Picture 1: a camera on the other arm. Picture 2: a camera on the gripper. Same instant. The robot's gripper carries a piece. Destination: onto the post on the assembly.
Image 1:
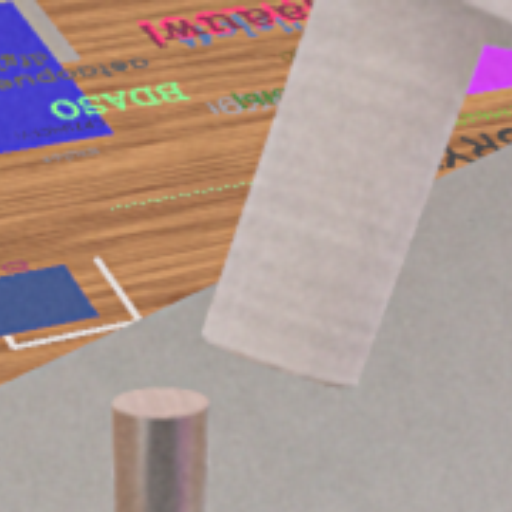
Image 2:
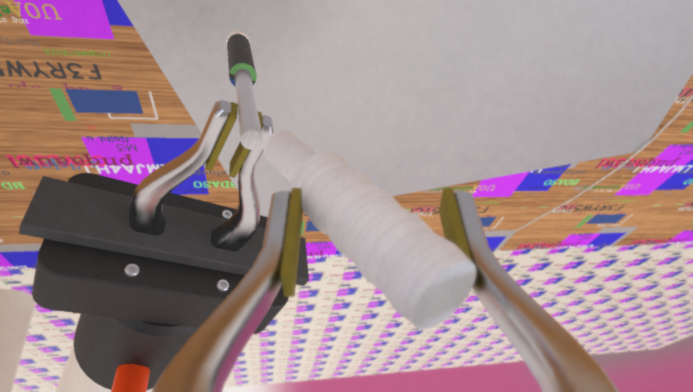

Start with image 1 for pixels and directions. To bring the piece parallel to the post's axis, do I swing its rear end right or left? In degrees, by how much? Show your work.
Leading end at (277, 362)
10 mm back along its center line: (333, 205)
If it were straight, that would be at (283, 199)
The difference has a component of 51.6 px right
At about 16.63 px/mm, that's 51.6 / 16.63 = 3.1 mm
Its rear end leans asin(3.1 / 10) = 18° that way, so its leading end points left
Answer: left, 18°
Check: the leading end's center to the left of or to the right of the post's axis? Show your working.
Leading end at (277, 362), post at (160, 402)
Gap along the axis ≈ 1.9 mm
Pushed straight on, it lands at (276, 391)
Its miss has a component of 115.3 px right
Scale that way ≈ 15.85 px/mm
Offset = 115.3 / 15.85 = 7.3 mm
Answer: right
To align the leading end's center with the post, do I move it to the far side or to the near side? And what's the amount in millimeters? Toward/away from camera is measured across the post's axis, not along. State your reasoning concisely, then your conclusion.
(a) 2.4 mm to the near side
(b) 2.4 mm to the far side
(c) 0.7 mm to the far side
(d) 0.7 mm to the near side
Image 1: leading end at (277, 362), post at (160, 402)
Image 2: leading end at (279, 146), post at (251, 140)
Let g be the gap along the axis, d the offset away from image 1's camera, and s the offset to the right in image 1
s ≈ 7.3 mm
In image 1 it looks 2.4 mm out along the axis: 0.95 g + 0.3 d - 0.01 s = 2.4
In image 2 it looks 2.6 mm out along the axis: 0.44 g - 0.75 d + 0.49 s = 2.6
Solving: g = 1.8 mm, d = 2.4 mm
Answer: a
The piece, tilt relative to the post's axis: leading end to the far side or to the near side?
near side
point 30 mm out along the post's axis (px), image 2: (260, 198)
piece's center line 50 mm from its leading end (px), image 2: (389, 245)
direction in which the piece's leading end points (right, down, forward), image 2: [-0.56, -0.49, 0.67]
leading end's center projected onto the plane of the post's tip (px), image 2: (278, 143)
